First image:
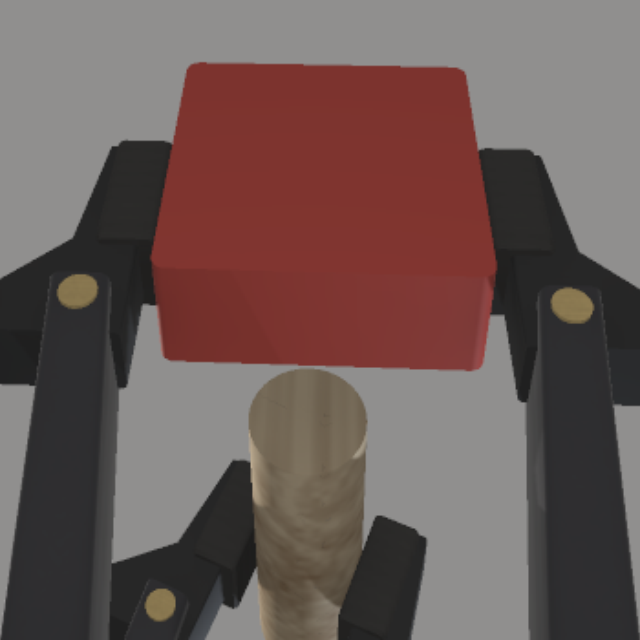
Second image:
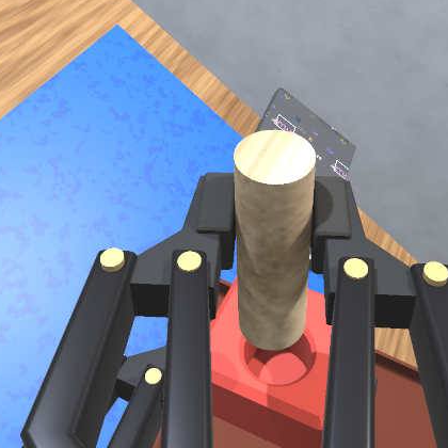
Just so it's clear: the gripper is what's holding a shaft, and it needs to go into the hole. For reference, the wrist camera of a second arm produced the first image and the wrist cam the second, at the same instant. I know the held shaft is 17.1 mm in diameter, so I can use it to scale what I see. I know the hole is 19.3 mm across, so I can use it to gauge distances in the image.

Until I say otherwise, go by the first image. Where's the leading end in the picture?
[307, 419]
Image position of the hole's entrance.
[311, 281]
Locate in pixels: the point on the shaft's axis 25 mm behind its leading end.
[308, 516]
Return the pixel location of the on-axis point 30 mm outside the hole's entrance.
[311, 415]
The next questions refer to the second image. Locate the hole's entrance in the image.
[277, 348]
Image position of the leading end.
[271, 319]
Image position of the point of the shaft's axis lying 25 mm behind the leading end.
[272, 252]
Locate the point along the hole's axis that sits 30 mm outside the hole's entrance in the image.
[280, 279]
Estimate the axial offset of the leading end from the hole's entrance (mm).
21.8
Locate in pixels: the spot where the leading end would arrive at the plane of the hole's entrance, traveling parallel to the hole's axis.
[270, 368]
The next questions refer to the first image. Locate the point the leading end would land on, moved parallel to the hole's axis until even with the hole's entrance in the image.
[308, 318]
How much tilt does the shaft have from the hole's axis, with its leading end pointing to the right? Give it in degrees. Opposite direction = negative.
-1
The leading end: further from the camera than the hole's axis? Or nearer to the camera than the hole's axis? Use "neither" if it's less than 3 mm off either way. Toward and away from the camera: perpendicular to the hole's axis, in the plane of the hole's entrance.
Nearer
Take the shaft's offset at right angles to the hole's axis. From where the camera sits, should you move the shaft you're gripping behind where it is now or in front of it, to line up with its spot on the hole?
Behind
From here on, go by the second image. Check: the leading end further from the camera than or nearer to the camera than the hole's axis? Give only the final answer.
Nearer
